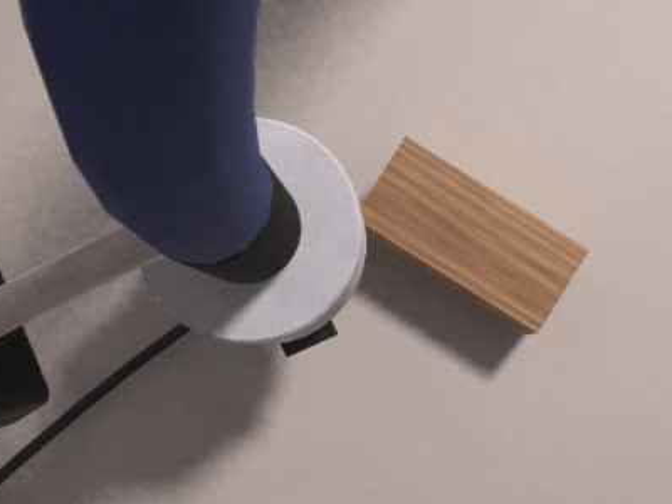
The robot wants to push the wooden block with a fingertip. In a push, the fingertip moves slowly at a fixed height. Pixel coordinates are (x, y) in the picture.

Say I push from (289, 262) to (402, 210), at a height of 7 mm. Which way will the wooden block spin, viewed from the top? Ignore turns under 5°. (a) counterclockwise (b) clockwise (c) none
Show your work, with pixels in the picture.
In the picture, it goes mostly right.
The center of mass is at (468, 239).
The push's line passes above the center of mass.
Pushing right, above the center of mass, turns it clockwise.
Answer: b
